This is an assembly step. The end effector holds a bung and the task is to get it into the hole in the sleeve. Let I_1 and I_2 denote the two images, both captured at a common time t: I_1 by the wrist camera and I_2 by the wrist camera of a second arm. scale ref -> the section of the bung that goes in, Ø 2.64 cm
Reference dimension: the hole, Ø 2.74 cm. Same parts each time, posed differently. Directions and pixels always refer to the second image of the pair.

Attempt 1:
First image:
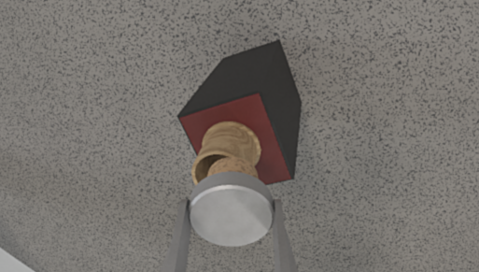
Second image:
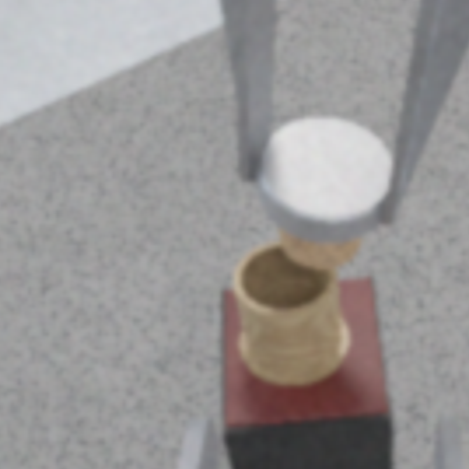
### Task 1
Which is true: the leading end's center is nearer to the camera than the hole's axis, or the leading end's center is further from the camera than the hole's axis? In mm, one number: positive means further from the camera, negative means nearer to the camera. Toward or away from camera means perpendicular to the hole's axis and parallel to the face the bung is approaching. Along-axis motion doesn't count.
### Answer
4
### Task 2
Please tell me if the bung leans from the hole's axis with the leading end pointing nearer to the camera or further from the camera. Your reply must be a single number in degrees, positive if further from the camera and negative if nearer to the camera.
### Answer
8
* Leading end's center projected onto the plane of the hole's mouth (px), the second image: [322, 262]
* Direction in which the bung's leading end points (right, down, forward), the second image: [-0.11, 0.48, 0.87]

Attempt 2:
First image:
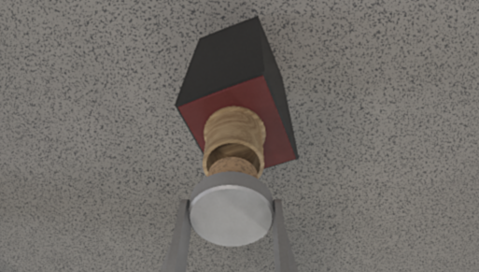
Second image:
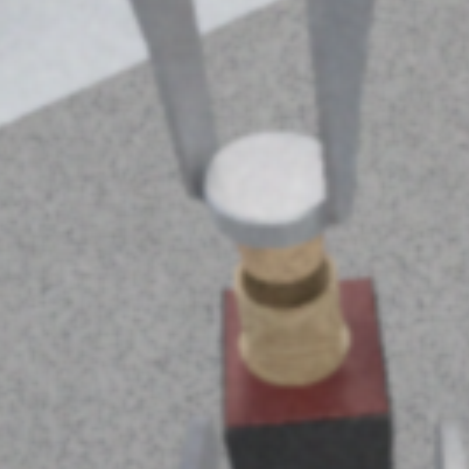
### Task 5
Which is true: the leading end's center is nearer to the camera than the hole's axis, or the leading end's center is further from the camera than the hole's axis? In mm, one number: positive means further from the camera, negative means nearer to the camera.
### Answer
0
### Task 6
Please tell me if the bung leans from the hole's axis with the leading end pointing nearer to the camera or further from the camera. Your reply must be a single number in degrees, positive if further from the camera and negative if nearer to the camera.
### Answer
0
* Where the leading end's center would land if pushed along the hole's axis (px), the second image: [285, 276]
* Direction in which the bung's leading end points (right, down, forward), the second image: [0.03, 0.59, 0.81]
